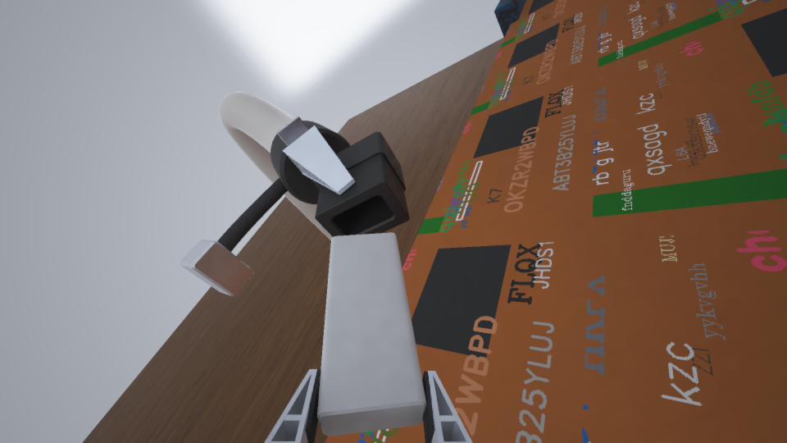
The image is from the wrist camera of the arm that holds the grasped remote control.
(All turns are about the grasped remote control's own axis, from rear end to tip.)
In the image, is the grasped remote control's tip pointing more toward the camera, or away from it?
Away

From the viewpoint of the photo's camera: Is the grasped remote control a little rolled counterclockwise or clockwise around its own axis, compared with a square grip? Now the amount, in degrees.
Counterclockwise, 3°
